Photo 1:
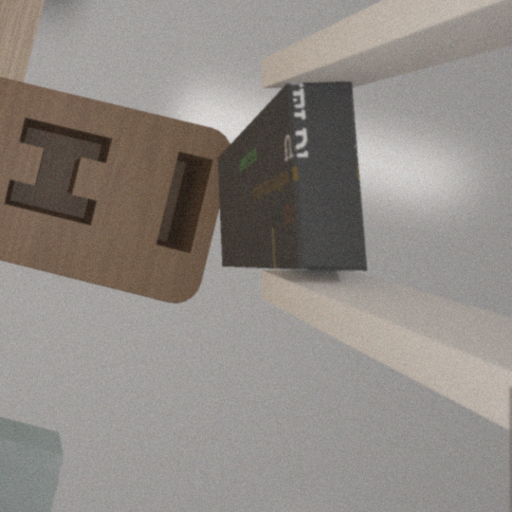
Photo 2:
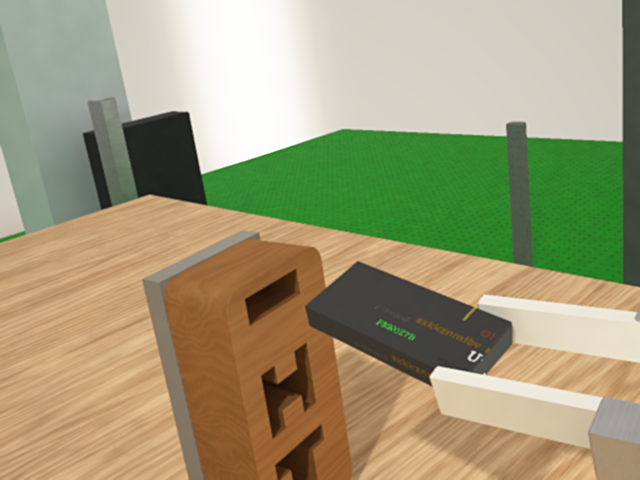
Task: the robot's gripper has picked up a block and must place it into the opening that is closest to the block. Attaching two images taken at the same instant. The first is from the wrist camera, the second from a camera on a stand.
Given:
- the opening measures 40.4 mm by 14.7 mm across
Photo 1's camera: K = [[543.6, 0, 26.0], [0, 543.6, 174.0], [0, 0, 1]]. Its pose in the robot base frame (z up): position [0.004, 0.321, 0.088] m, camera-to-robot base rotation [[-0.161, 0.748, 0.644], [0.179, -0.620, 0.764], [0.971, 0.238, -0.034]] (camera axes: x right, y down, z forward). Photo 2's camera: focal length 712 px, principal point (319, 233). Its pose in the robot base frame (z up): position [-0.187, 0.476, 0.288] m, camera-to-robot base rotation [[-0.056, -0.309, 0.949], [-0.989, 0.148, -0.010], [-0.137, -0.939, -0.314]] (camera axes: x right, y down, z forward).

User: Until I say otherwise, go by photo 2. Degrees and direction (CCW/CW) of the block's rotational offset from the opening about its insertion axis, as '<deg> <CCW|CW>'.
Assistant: 14 CCW
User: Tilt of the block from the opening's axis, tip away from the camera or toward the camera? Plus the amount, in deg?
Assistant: Away, 1 degree
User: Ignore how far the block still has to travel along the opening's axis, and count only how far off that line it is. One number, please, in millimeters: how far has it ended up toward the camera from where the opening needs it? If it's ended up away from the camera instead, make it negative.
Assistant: +5 mm
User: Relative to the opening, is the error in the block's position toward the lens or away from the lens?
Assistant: Toward the lens
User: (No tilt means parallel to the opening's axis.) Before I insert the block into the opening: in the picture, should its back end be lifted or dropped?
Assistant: Lifted
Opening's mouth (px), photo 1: (184, 202)
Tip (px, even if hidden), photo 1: (237, 211)
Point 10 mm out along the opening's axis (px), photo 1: (191, 203)
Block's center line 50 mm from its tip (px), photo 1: (278, 193)
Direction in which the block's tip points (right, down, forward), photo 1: [0.17, 0.16, 0.97]
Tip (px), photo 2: (332, 292)
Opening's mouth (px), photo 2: (273, 296)
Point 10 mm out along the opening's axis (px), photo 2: (288, 299)
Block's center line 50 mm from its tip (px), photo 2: (419, 330)
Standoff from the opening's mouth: 39 mm
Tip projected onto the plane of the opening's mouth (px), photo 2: (270, 281)
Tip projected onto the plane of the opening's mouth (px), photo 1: (204, 205)
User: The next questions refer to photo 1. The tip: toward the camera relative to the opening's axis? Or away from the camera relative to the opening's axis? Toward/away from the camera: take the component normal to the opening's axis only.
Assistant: Away
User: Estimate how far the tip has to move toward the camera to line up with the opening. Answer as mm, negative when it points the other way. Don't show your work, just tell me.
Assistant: 8
